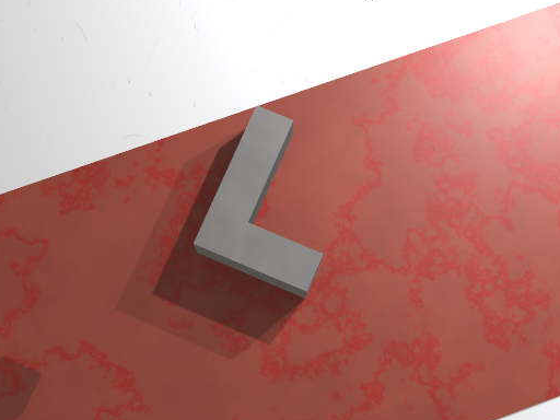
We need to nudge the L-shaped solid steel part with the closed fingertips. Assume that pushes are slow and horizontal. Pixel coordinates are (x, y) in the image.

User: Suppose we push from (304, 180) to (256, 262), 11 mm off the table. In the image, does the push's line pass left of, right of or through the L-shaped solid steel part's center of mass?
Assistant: Right of it

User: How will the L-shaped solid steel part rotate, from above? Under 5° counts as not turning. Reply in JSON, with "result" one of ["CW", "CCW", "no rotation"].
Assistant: {"result": "CW"}
